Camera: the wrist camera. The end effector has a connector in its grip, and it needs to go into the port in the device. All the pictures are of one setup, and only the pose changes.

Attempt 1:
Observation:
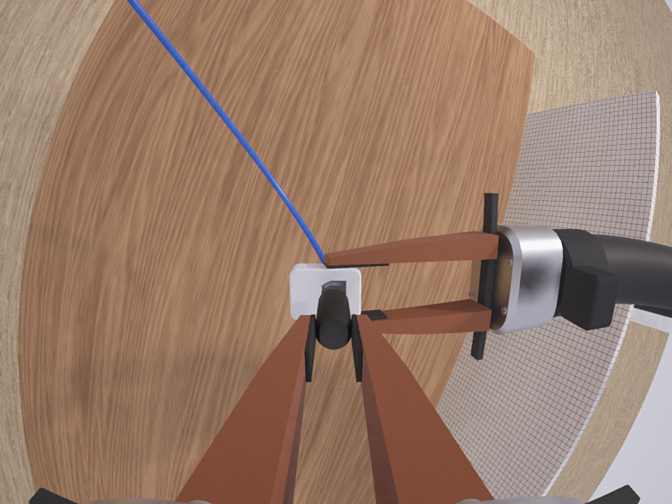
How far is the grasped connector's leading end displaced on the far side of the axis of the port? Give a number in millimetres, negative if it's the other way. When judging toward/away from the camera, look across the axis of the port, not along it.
0.0
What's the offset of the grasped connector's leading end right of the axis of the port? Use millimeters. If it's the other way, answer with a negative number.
0.0
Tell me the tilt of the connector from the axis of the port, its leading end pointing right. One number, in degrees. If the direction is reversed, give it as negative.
0
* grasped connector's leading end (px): [333, 298]
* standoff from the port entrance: 6.8 mm

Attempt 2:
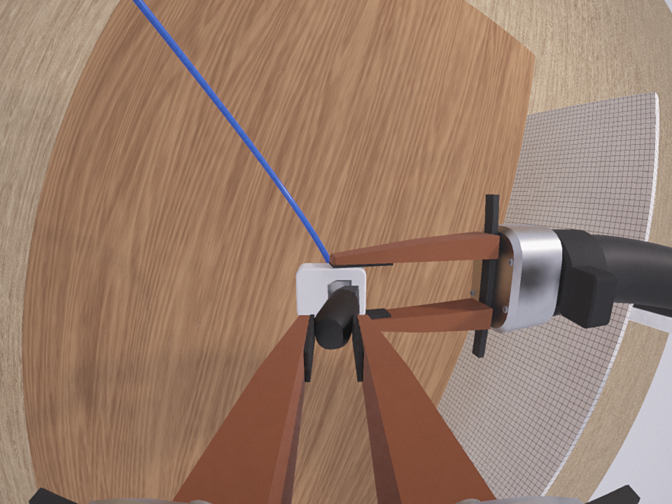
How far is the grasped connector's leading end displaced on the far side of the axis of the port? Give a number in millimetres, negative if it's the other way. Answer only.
-0.5
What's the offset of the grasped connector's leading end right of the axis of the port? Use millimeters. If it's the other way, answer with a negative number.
4.9
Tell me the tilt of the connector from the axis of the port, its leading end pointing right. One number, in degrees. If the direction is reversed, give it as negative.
12
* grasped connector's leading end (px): [347, 299]
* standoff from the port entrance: 12.5 mm

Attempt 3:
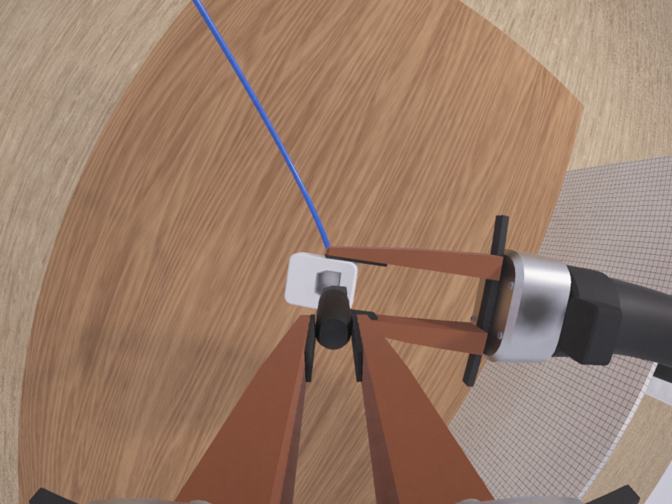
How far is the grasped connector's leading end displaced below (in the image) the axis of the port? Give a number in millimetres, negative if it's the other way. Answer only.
6.0
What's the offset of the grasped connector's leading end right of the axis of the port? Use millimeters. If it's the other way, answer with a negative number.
5.8
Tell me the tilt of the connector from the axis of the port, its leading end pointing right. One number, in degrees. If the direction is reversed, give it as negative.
-8
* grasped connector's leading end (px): [333, 298]
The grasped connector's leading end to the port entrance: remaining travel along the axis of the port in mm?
Unclear from nearly end-on: about 0 to 19 mm. A side view would help.

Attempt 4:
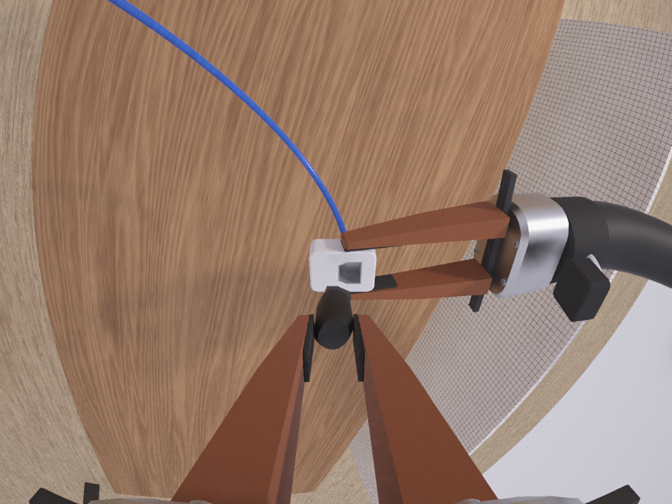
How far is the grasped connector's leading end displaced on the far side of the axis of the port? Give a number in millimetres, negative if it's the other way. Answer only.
-3.6
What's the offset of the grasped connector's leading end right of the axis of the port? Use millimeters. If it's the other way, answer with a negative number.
-10.3
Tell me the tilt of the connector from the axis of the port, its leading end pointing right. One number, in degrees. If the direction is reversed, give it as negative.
-1
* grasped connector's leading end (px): [333, 298]
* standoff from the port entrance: 28.8 mm

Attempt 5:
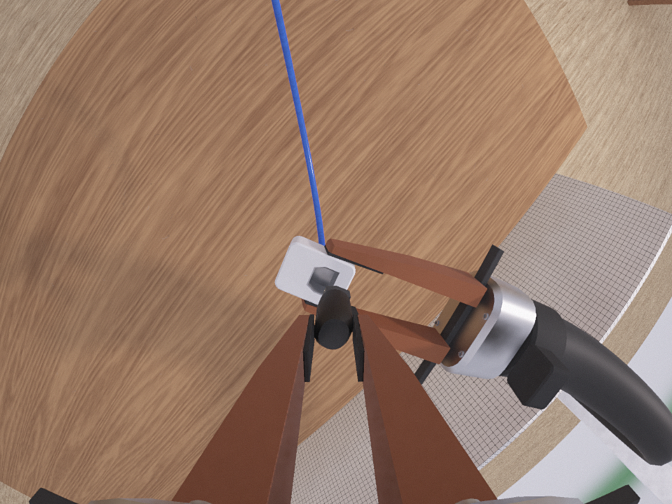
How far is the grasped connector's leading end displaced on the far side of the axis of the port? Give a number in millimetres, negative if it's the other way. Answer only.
5.9
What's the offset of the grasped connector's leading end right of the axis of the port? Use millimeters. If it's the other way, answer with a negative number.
7.2
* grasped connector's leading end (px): [333, 298]
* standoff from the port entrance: 12.3 mm
